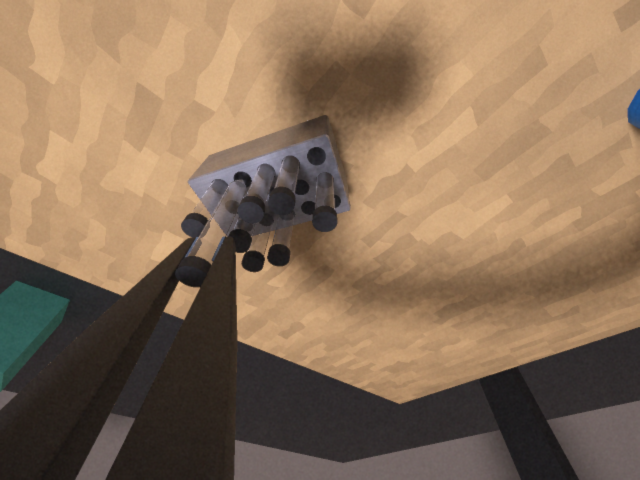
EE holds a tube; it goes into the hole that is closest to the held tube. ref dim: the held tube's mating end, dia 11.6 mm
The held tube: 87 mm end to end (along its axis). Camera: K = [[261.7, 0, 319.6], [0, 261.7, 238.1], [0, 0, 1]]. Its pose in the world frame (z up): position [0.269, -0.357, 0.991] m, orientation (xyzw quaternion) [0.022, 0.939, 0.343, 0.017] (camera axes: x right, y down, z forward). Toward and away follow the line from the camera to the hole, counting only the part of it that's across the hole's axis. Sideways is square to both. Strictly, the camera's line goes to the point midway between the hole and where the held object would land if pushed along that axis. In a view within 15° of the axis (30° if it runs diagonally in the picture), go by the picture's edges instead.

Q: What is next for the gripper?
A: It's lined up and straight, so push it straight in.
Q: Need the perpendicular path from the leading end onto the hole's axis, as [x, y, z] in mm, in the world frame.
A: [-0.4, -0.1, 0.0]
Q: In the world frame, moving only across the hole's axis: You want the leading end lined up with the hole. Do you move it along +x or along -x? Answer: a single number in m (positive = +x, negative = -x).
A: 0.000
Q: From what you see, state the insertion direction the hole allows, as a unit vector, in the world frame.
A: [0.00, 0.00, -1.00]
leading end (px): (241, 181)
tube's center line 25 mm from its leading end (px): (231, 200)
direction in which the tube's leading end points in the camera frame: [0.02, -0.64, 0.76]
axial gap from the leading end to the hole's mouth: 0.002 m
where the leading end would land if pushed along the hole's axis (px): (242, 179)
